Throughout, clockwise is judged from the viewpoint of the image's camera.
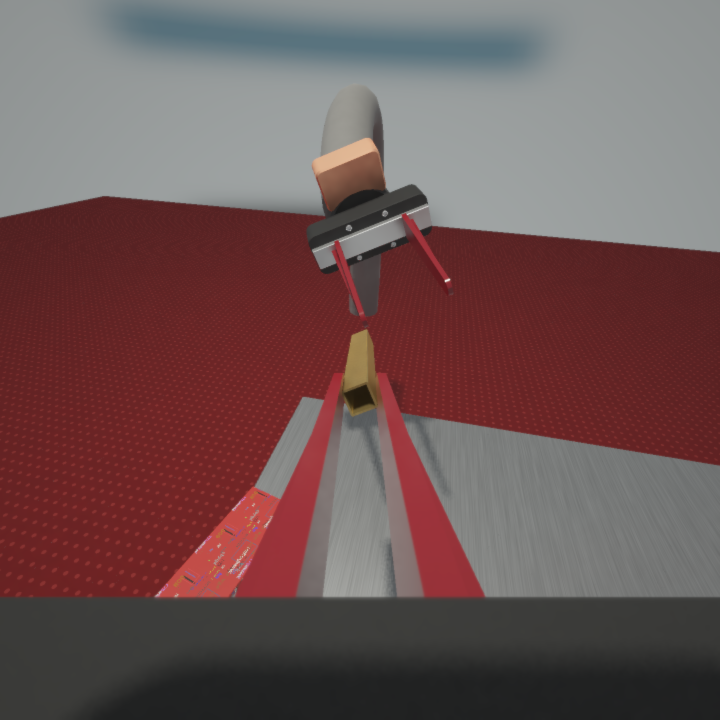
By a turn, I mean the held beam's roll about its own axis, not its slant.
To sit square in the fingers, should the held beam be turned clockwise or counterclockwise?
Clockwise
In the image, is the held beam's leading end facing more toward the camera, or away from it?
Away
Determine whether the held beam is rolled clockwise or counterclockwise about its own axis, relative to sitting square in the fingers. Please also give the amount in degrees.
22° counterclockwise
